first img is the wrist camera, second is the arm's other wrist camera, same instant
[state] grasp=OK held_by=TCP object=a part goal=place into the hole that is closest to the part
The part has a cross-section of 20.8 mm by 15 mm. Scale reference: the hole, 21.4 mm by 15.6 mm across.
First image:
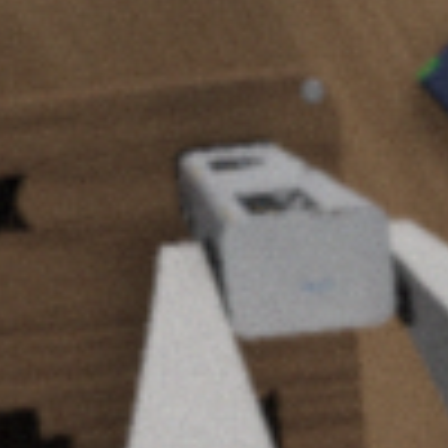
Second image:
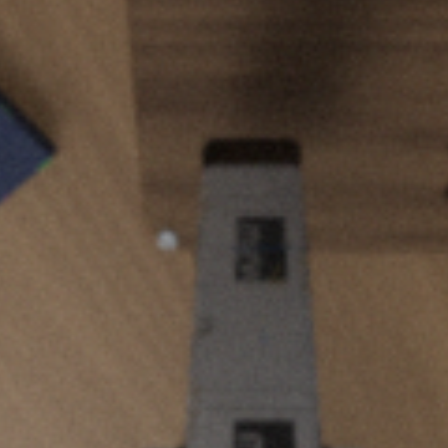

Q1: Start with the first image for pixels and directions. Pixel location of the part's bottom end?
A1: (232, 186)

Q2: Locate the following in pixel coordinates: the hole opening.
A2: (227, 180)

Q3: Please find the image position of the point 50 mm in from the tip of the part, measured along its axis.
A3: (260, 217)

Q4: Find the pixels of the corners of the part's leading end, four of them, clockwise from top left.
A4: (177, 155), (280, 143), (287, 217), (184, 228)

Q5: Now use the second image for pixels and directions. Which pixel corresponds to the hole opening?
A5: (251, 171)

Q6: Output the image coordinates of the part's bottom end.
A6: (251, 198)

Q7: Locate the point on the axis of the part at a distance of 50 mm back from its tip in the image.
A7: (252, 342)

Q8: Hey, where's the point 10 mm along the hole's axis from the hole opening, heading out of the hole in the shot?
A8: (251, 194)

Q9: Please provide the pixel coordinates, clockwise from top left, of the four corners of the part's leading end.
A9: (201, 165), (302, 165), (300, 229), (203, 229)

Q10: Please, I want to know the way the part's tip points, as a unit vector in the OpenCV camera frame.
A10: [0.00, -0.67, 0.74]

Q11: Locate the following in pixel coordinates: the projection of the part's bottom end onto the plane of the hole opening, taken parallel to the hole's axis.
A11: (251, 171)

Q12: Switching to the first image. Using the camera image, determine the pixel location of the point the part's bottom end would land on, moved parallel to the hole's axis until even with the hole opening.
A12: (227, 180)

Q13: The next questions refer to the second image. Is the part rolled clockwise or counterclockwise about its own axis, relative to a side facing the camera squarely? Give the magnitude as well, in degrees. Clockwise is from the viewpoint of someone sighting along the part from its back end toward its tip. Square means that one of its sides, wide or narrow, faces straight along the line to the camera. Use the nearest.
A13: clockwise, 0.2°

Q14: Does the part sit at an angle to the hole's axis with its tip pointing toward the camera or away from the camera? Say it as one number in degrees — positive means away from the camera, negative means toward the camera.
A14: 0.0

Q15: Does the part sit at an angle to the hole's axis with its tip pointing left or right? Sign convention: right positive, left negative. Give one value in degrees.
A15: -0.2
